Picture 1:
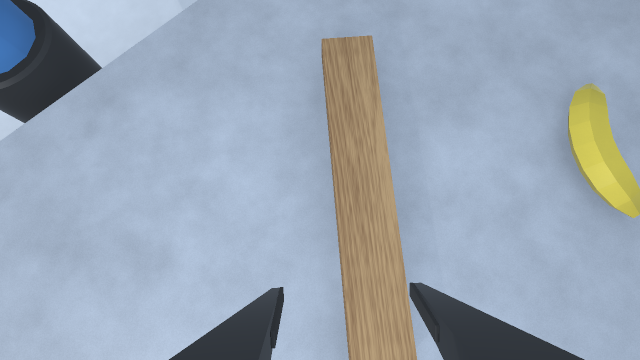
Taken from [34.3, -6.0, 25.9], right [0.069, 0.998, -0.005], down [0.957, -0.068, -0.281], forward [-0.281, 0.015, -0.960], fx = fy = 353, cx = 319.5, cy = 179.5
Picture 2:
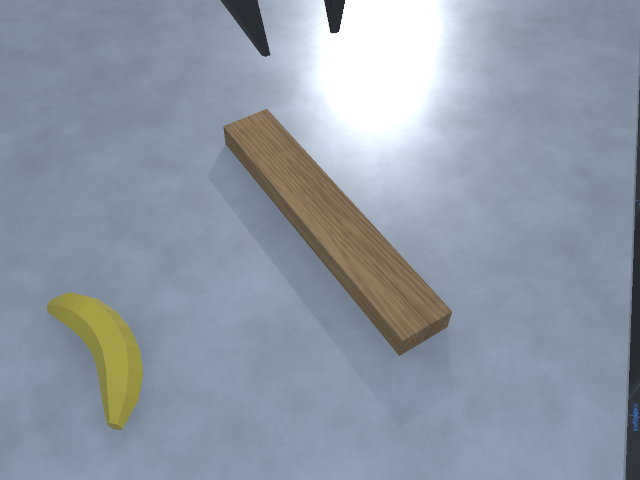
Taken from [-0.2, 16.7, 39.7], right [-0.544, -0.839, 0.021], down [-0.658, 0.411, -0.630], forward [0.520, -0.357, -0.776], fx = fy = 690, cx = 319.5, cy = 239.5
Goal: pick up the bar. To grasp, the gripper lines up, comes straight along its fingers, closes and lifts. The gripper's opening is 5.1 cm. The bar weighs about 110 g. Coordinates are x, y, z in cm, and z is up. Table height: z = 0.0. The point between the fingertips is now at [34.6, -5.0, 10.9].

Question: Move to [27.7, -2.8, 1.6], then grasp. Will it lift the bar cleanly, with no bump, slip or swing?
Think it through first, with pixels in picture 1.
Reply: Open fingertips: [324, 185] and [395, 182]
Their height above the table: 1.6 cm
Way in: clear.
The fingers overlap it by 0.5 cm from their tips.
Width at the pads: 4.0 cm
Once gripped, the pads press on it head-on.
Weight: about 110 g
Center of mass: [361, 182]
The pads can hold that.
Answer: Yes.

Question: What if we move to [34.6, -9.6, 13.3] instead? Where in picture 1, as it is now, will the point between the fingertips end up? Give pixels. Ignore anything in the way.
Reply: [217, 302]

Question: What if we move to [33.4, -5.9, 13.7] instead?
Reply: [322, 257]

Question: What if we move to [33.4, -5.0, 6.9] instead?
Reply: [339, 264]

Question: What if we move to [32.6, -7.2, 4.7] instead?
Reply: [299, 256]
